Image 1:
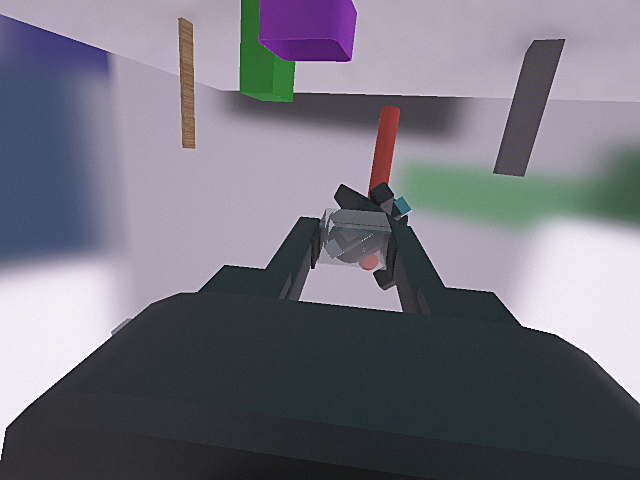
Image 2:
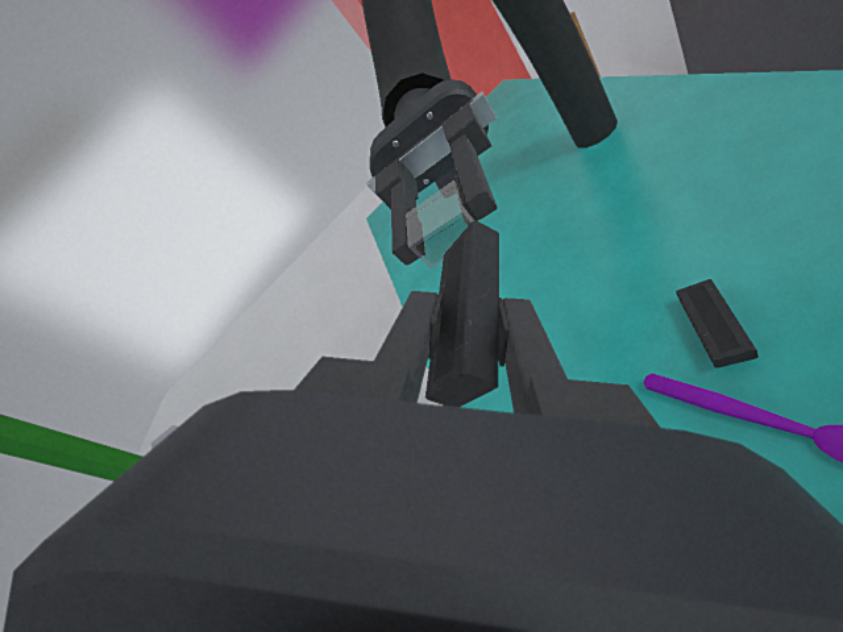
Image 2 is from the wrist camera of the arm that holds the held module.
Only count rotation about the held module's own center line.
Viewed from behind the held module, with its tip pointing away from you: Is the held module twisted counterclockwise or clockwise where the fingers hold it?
clockwise
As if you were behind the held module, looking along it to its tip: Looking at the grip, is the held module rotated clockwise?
yes
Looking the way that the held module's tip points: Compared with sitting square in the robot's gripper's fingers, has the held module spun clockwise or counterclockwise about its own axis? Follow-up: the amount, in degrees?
clockwise, 30 degrees
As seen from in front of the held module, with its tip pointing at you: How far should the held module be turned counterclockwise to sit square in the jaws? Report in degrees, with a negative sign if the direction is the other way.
-30
